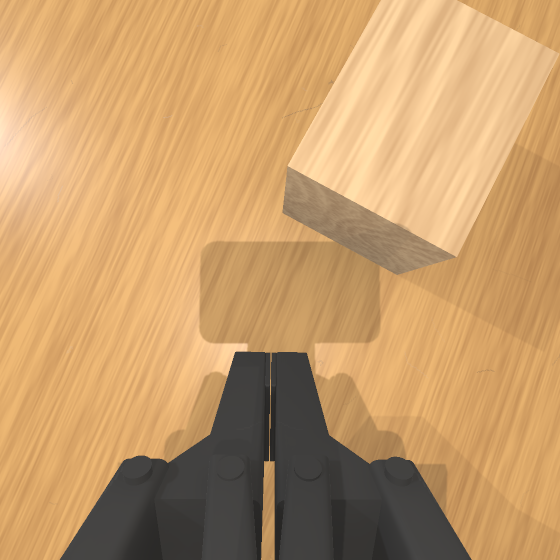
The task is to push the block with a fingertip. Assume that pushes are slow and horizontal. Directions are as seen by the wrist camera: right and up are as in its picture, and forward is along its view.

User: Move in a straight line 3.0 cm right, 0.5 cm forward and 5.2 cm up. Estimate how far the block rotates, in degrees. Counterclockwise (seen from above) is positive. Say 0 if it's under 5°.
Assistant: 0
